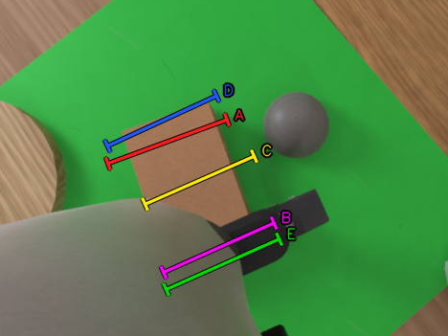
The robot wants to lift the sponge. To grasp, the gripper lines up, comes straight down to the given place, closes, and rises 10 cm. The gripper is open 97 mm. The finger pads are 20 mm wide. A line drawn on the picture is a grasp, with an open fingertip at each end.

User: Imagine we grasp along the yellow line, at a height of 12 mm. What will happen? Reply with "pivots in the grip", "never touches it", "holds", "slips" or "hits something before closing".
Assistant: holds
